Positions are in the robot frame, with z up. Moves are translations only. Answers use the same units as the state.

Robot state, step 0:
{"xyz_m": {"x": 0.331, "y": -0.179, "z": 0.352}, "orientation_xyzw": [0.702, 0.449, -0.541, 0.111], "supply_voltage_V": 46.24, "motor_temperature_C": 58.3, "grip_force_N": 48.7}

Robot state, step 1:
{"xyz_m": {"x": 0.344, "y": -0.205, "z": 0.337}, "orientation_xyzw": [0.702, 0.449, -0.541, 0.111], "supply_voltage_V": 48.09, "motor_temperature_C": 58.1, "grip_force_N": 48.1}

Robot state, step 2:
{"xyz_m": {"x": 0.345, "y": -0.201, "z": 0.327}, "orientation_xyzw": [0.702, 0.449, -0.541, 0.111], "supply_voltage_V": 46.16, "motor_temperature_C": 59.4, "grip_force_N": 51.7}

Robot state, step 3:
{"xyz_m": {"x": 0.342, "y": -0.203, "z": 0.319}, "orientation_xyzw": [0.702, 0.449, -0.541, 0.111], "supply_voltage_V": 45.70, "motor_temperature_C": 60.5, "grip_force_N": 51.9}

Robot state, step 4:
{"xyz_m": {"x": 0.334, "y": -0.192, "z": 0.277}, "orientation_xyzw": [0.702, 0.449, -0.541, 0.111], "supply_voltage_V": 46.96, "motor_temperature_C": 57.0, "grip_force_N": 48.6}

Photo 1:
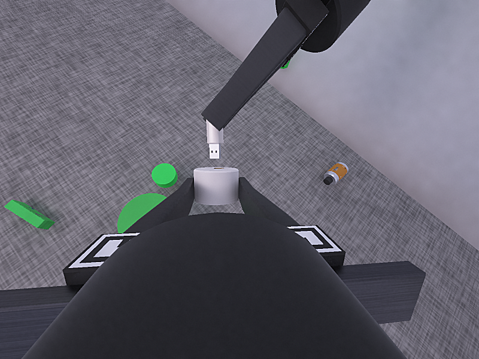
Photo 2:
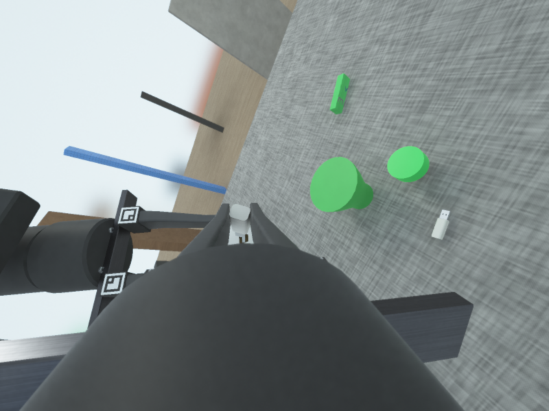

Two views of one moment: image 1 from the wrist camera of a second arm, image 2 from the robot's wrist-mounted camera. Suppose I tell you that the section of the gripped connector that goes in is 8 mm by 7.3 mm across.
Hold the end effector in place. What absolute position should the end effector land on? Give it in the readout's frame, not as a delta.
{"x": 0.334, "y": -0.192, "z": 0.277}

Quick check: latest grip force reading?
48.6 N
